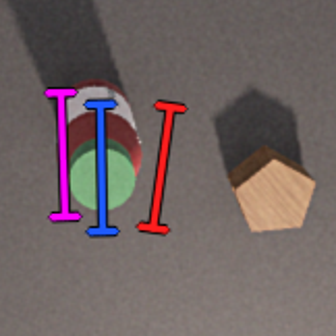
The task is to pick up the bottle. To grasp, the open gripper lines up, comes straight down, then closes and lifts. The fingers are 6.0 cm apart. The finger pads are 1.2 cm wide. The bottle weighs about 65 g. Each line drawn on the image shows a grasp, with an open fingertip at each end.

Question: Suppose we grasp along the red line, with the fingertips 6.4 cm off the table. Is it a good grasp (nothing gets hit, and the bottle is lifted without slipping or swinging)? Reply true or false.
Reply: false
